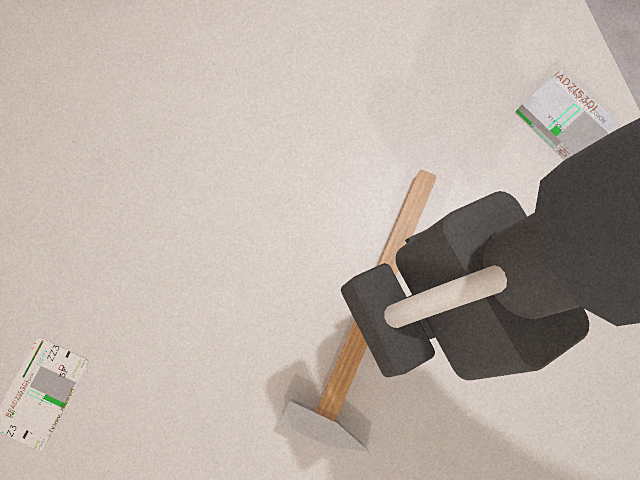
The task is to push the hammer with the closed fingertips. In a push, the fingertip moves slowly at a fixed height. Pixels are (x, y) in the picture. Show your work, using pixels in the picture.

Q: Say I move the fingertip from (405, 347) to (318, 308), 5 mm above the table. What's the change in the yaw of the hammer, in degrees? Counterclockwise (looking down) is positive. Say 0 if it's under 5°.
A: Center of mass: (329, 401)
Looking along the push, its line passes 71 mm right of the center of mass.
Pushing on the right turns it counterclockwise.
Answer: 37
